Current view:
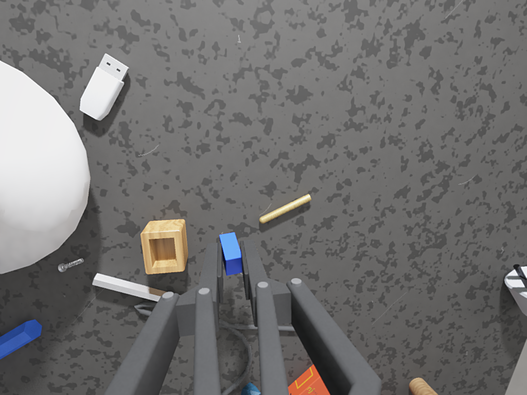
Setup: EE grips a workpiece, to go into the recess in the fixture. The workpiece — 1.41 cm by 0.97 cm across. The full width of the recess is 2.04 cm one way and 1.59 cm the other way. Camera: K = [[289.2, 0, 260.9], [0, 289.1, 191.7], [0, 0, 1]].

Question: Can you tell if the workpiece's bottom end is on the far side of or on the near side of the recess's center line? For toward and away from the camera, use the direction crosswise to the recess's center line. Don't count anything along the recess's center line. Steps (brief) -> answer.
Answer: Tip at x=227, y=241, recess at x=163, y=252
Gap along the axis ≈ 3.2 mm
Pushed straight in, it lands at x=227, y=239
Its miss has a component of 23.4 px to the near side
Scale that way ≈ 1.41 px/mm
Offset = 23.4 / 1.41 = 16.6 mm
Final answer: near side
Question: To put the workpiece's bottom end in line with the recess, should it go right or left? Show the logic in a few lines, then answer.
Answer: Tip at x=227, y=241, recess at x=163, y=252
Gap along the axis ≈ 3.2 mm
Pushed straight in, it lands at x=227, y=239
Its miss has a component of 60.1 px right
Scale that way ≈ 1.55 px/mm
Offset = 60.1 / 1.55 = 38.8 mm
Final answer: left
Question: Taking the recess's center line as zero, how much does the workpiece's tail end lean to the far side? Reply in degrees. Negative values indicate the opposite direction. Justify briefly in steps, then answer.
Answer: Tip at x=227, y=241
20 mm back along its center line: x=233, y=264
If it were straight, that would be at x=227, y=255
The difference has a component of 9.2 px to the far side
At about 1.55 px/mm, that's 9.2 / 1.55 = 5.9 mm
Its tail end leans asin(5.9 / 20) = 17° that way, so its tip points to the near side
Final answer: 17
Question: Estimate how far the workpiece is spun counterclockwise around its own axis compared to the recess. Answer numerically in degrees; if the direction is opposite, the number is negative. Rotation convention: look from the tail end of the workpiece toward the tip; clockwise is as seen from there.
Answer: 1
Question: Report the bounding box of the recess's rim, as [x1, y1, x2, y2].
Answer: [148, 237, 177, 267]
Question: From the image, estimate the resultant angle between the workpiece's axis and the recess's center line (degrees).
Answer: 22
